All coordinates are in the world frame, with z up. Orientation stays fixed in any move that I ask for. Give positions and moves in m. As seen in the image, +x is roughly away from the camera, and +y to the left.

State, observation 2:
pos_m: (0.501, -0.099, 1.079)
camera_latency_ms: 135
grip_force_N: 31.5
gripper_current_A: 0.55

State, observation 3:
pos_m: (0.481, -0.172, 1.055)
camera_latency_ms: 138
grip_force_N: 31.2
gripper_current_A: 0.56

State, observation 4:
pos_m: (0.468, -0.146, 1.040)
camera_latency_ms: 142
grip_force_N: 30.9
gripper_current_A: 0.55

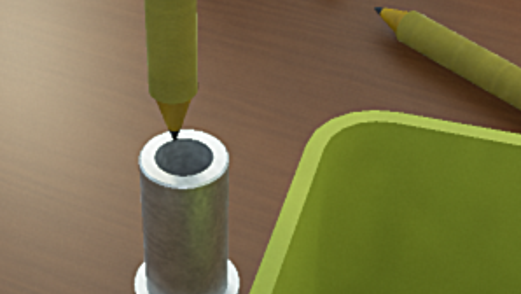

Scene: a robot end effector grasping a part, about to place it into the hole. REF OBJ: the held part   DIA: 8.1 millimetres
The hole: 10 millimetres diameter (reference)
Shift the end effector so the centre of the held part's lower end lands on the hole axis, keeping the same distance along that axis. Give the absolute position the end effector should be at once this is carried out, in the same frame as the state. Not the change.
(0.463, -0.147, 1.040)
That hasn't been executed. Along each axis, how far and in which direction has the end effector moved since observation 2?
(-0.033, -0.047, -0.039)
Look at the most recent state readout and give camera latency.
142 ms
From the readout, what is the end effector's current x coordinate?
0.468
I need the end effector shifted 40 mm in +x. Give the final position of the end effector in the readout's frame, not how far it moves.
(0.508, -0.146, 1.040)
